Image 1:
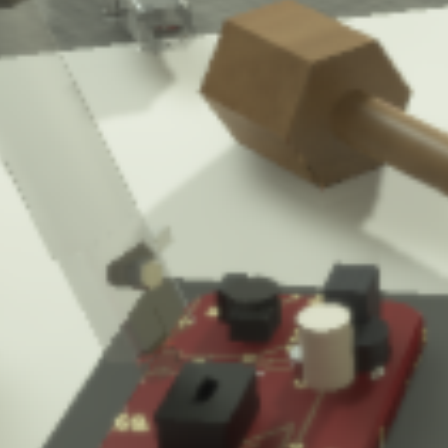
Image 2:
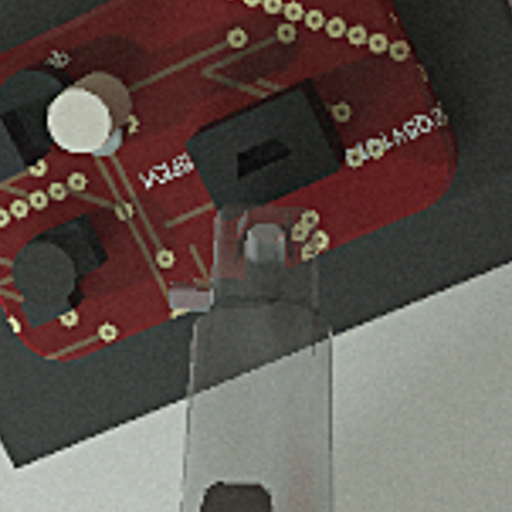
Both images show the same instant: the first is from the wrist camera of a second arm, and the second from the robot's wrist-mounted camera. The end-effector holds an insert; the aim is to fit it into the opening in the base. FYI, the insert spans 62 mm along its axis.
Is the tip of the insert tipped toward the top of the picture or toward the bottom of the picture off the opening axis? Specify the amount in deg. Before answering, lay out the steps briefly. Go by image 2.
Tip at (266, 213)
30 mm back along its center line: (260, 409)
If it were straight, that would be at (200, 307)
The difference has a component of 106.0 px toward the bottom of the picture
At about 11.45 px/mm, that's 106.0 / 11.45 = 9.3 mm
Its rear end leans asin(9.3 / 30) = 18° that way, so its tip points toward the top of the picture
Final answer: up, 18°
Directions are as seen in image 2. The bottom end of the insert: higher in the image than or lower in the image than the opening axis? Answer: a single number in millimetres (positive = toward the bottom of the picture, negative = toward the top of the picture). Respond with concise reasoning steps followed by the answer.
Tip at (266, 213), opening at (261, 156)
Gap along the axis ≈ 0.7 mm
Pushed straight in, it lands at (267, 211)
Its miss has a component of 54.3 px toward the bottom of the picture
Scale that way ≈ 10.22 px/mm
Offset = 54.3 / 10.22 = 5.3 mm
Final answer: 5.3
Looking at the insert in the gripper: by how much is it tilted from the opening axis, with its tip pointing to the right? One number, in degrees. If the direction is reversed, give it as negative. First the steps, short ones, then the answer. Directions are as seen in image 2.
Tip at (266, 213)
30 mm back along its center line: (260, 409)
If it were straight, that would be at (200, 307)
The difference has a component of 54.5 px to the right
At about 11.9 px/mm, that's 54.5 / 11.9 = 4.6 mm
Its rear end leans asin(4.6 / 30) = 9° that way, so its tip points to the left
Final answer: -9
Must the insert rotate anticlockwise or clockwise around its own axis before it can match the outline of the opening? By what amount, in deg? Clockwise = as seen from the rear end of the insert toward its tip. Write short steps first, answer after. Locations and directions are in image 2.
Across its tip, its midline runs from (244, 212) to (288, 213)
Matched to the opening, that would run from (246, 221) to (286, 204)
So it's rolled about 30° clockwise
Final answer: anticlockwise, 30°
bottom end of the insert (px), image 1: (167, 373)
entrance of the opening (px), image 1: (205, 390)
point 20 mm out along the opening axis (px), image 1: (188, 234)
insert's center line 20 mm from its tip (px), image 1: (91, 224)
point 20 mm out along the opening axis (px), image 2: (219, 210)
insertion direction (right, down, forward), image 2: [0.17, -0.32, 0.93]
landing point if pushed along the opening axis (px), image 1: (168, 379)
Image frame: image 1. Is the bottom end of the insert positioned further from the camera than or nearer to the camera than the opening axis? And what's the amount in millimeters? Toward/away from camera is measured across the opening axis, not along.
further, 3.5 mm
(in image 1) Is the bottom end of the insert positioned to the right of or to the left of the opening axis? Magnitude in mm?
left, 4.1 mm
